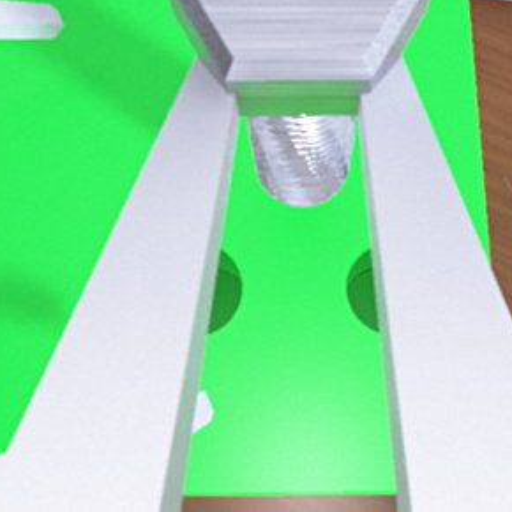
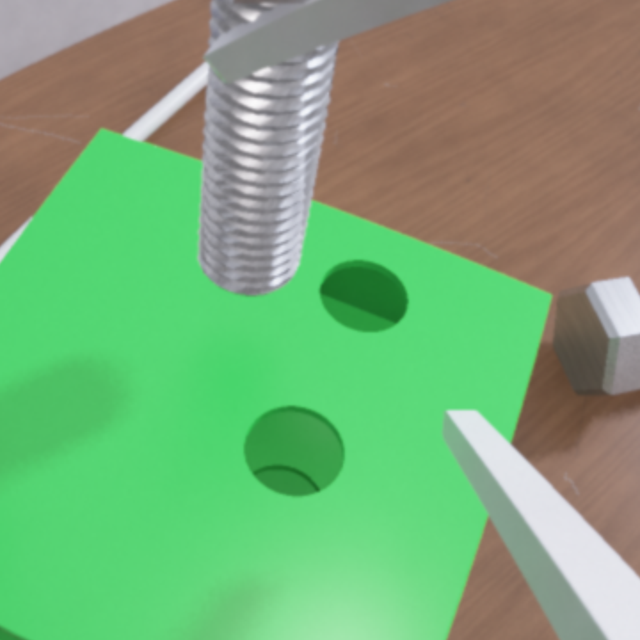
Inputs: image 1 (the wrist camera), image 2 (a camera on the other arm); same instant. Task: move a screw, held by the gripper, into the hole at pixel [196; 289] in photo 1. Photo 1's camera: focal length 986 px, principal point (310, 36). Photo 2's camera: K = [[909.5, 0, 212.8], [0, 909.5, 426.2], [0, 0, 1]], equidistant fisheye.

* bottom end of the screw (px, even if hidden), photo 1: (302, 162)
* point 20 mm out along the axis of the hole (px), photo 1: (186, 270)
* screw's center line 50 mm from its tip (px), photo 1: (300, 69)
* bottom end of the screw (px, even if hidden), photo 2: (248, 258)
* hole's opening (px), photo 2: (294, 450)
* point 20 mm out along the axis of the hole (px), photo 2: (307, 399)
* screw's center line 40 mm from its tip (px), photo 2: (266, 104)
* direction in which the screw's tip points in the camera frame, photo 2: [-0.04, 0.48, 0.88]
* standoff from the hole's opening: 22 mm
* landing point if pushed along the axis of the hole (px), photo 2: (241, 323)
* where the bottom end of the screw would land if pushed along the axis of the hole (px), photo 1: (303, 191)
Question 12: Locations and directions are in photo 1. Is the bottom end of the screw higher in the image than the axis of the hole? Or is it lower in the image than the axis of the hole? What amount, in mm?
higher, 22 mm
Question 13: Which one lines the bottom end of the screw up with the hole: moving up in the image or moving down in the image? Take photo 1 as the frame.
down
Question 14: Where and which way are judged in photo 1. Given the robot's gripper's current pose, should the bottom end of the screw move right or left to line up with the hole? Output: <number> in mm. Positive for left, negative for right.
23
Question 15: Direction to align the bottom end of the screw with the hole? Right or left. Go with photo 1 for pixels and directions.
left
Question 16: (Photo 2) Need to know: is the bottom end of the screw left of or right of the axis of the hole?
left
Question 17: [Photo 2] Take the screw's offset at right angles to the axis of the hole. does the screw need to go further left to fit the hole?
no
